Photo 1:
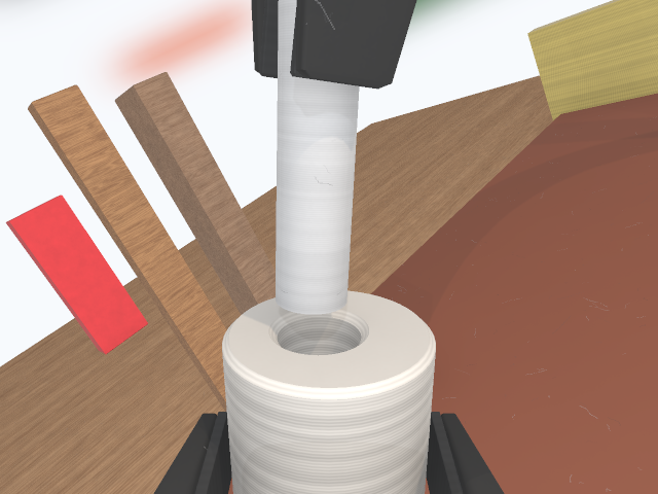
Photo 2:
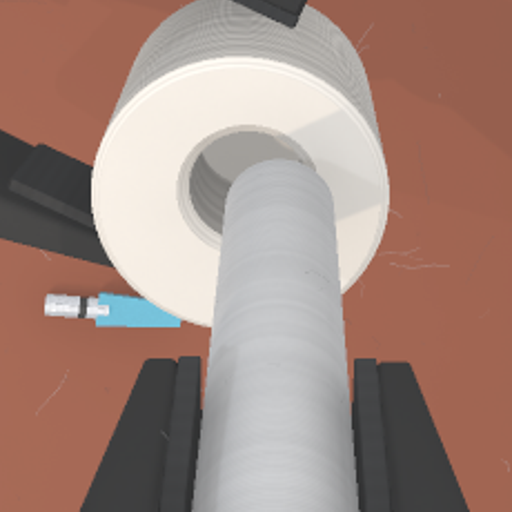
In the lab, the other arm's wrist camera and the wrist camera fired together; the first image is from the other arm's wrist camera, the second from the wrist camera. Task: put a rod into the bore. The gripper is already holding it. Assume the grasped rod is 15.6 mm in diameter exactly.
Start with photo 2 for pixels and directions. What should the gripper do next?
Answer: Tilt the rod's tail end 3° nearer to the camera, pivoting on its tip. Shift the rod 4.6 mm to the left. Then guide it straight in.
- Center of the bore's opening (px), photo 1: (319, 328)
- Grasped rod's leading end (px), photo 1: (311, 298)
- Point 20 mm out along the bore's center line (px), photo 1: (318, 239)
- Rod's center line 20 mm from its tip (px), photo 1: (314, 209)
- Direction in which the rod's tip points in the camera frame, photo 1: [-0.04, 0.95, 0.31]
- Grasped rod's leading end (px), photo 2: (279, 208)
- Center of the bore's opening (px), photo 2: (248, 191)
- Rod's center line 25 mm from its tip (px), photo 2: (278, 310)
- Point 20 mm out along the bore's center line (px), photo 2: (243, 259)
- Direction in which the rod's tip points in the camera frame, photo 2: [0.00, -0.29, 0.96]
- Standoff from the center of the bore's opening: 5.0 mm
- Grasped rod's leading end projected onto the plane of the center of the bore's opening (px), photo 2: (279, 193)
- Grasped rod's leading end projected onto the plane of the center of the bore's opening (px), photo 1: (311, 319)
